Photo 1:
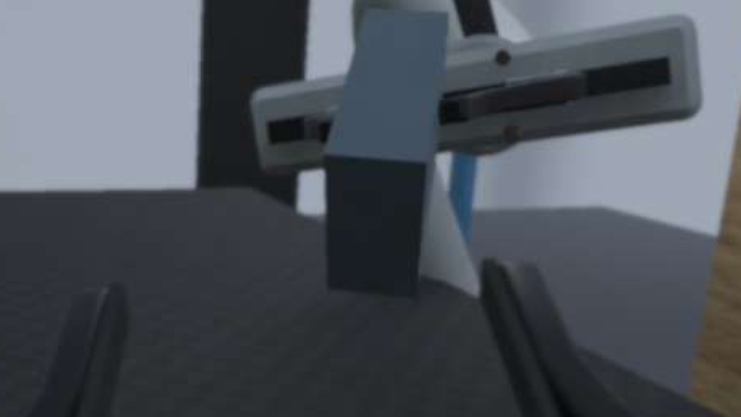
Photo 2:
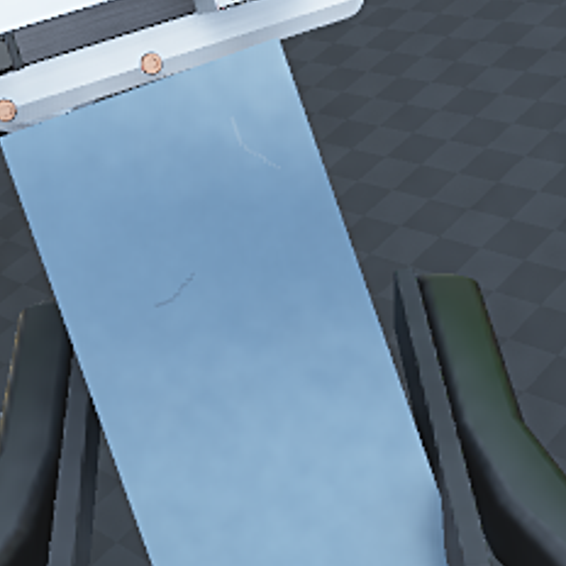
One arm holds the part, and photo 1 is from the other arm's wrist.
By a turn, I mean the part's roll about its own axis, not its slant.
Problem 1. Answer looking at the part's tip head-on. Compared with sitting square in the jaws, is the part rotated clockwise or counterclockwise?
clockwise

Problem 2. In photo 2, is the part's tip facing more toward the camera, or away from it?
away

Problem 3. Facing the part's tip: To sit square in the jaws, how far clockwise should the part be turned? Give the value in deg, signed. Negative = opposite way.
-15.7

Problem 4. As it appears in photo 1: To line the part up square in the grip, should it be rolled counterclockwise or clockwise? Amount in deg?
counterclockwise, 15.7°
